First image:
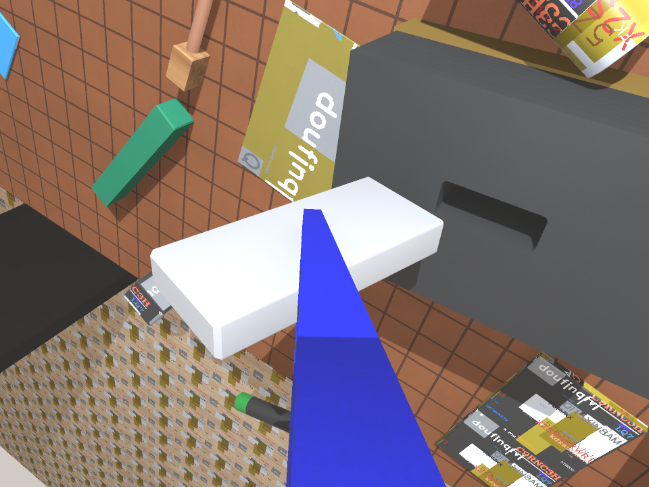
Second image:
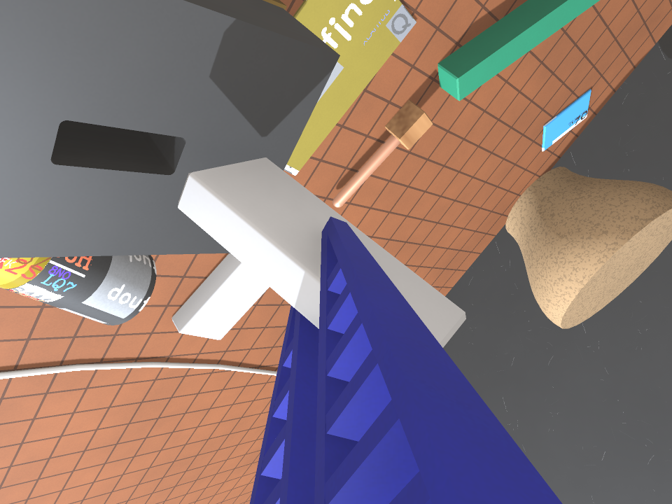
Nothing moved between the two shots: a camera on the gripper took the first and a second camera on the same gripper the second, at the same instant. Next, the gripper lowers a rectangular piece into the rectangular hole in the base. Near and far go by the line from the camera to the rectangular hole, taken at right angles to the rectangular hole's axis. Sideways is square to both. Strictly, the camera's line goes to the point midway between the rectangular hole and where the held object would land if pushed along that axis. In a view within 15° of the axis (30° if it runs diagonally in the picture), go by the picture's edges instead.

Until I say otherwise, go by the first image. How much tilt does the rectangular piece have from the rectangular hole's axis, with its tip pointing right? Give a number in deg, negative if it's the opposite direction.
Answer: 19

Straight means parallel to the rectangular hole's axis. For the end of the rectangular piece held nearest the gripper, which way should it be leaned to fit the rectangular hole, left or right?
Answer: right

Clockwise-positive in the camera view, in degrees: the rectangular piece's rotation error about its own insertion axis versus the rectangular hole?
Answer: -3°

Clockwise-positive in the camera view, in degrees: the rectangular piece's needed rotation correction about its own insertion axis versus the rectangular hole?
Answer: 3°
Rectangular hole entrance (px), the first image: (488, 215)
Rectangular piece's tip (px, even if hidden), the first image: (402, 212)
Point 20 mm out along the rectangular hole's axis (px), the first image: (467, 247)
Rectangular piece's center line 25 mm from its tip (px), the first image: (339, 238)
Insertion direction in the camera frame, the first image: [0.51, -0.47, 0.72]
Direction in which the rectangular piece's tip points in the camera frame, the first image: [0.76, -0.32, 0.56]
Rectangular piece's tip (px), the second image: (222, 178)
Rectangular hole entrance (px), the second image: (122, 150)
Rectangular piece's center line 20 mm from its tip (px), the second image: (276, 223)
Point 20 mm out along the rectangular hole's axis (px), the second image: (152, 197)
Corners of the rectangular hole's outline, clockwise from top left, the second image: (60, 119), (187, 138), (173, 175), (49, 164)
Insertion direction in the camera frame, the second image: [-0.55, -0.65, 0.52]
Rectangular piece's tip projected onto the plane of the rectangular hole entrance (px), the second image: (202, 153)
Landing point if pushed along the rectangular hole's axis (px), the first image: (418, 195)
